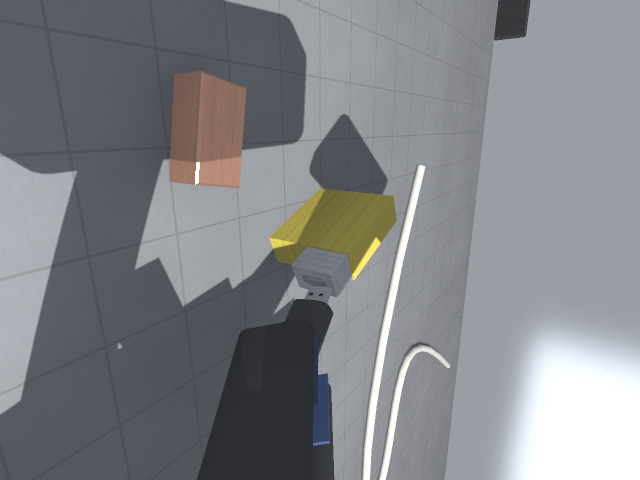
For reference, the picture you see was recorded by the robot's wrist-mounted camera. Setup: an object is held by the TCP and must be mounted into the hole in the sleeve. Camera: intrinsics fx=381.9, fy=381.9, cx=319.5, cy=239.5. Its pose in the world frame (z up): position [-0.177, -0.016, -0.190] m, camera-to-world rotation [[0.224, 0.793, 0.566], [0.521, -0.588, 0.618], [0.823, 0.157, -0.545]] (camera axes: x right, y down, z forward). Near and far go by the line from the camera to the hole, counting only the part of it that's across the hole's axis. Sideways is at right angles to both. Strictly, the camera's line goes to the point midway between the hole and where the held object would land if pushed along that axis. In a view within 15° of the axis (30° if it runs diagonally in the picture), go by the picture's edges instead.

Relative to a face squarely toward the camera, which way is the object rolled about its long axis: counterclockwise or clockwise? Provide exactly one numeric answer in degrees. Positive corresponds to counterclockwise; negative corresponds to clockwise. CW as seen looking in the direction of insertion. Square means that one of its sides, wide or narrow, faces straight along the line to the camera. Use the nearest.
34
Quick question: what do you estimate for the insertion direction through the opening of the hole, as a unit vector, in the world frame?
[0.00, 1.00, 0.00]
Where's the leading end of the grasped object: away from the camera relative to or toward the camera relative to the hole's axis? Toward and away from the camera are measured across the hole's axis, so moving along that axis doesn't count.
Toward
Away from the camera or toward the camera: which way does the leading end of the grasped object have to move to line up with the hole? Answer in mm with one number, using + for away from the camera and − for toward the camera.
2.2
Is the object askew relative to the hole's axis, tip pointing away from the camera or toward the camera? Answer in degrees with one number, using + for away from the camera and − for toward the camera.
-3
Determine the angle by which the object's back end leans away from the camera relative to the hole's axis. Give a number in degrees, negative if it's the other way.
3
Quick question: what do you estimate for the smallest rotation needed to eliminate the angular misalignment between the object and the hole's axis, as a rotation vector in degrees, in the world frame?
[9, 0, -12]
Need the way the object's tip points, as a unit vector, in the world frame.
[-0.20, 0.97, -0.16]
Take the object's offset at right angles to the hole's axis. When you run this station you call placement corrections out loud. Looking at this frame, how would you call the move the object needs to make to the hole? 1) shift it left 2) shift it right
1
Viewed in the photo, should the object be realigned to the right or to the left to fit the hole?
Left
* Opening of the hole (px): (314, 281)
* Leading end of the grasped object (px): (321, 288)
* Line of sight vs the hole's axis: 57°
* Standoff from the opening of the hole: 1.8 mm
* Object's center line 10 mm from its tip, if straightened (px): (304, 309)
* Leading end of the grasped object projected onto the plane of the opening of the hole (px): (323, 284)
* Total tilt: 15°
